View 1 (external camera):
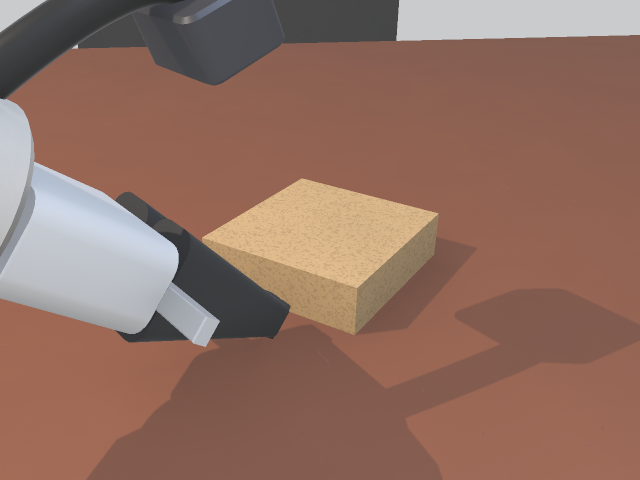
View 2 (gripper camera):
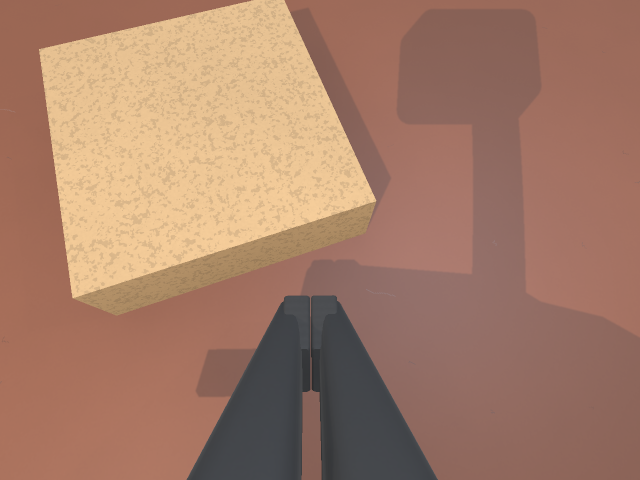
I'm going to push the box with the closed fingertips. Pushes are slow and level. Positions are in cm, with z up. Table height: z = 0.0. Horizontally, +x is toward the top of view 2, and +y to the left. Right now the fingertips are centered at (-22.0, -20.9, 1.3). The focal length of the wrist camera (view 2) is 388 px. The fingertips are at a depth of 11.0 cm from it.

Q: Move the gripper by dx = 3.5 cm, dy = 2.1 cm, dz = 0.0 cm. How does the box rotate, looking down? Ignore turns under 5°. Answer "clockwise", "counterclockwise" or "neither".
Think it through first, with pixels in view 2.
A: The push goes from (310, 316) to (243, 204).
In view 2, it goes mostly up.
The center of mass is at (205, 142).
The push's line passes through the center of mass.
Pushing up, through the center of mass, slides it with almost no turn.
Answer: neither
